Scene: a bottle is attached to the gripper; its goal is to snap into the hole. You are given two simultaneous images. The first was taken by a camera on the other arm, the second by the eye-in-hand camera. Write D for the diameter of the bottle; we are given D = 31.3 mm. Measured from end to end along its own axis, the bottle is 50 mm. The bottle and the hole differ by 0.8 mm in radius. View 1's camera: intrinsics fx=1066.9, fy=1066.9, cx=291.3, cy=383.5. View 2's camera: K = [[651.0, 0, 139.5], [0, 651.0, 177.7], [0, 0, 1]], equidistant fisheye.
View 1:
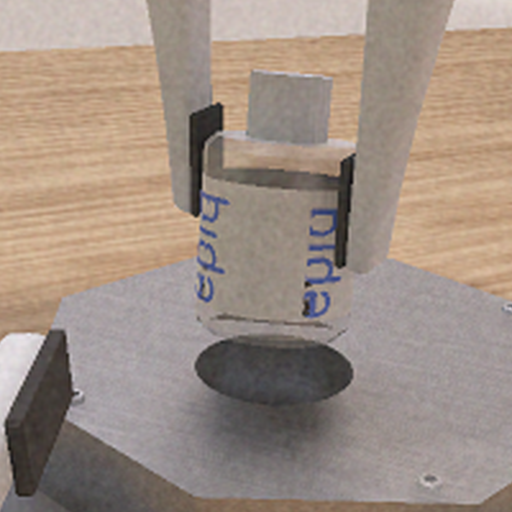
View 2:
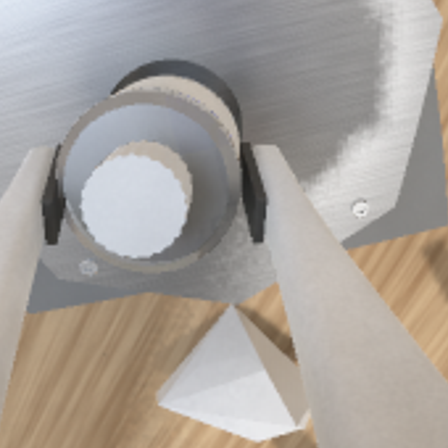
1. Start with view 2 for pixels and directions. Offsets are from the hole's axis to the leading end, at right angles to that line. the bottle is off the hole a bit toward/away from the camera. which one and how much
away, 1.1 mm
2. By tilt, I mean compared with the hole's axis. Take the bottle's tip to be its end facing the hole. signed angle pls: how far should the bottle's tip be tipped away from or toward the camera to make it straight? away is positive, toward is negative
-9°
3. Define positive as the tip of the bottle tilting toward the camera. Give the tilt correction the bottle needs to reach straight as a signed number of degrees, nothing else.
9
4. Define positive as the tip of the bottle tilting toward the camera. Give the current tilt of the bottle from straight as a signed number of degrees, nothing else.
-9
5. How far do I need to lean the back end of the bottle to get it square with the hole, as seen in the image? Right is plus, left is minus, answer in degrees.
5°
